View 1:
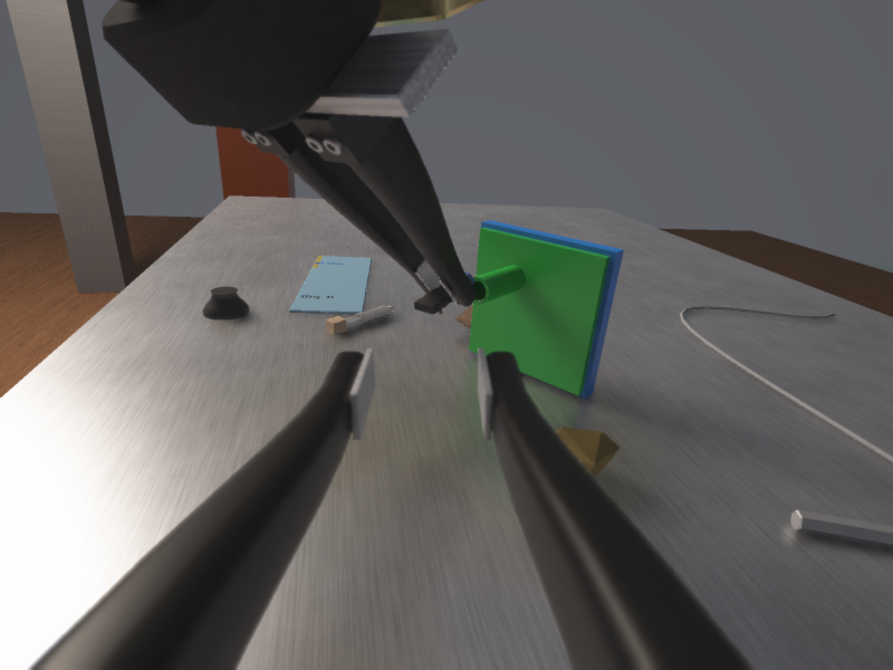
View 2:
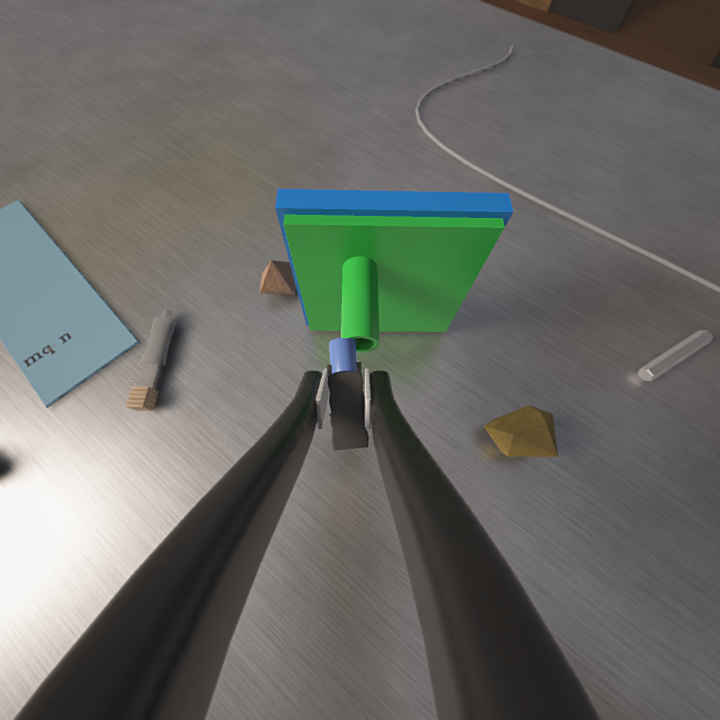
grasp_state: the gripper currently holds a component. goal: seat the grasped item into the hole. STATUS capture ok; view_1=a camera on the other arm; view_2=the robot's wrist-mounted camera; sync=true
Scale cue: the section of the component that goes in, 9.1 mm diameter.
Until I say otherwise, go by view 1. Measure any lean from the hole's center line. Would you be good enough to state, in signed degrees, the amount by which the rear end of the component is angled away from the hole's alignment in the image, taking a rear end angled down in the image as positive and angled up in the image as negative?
+10°
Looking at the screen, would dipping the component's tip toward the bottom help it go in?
Yes
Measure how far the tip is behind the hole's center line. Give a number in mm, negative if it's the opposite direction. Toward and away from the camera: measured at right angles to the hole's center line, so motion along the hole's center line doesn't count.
3
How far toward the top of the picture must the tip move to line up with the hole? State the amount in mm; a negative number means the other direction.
-7
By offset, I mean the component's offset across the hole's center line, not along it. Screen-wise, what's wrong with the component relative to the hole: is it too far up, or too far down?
It's too far up on the screen.
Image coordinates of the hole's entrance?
(477, 290)
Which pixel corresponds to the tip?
(467, 279)
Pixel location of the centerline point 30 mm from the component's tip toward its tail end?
(431, 303)
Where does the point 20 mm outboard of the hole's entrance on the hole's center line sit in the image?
(451, 299)
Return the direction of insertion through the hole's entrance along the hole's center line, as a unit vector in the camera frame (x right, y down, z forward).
[0.65, -0.27, 0.71]
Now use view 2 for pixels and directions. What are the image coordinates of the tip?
(342, 341)
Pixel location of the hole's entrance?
(360, 344)
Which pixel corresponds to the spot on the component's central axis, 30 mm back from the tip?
(349, 431)
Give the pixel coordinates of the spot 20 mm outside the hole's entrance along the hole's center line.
(360, 399)
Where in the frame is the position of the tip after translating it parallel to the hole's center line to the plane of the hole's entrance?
(342, 339)
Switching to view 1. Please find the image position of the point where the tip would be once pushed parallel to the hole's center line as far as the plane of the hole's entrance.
(468, 279)
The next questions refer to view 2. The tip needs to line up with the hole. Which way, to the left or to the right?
right
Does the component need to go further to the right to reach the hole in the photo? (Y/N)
Y
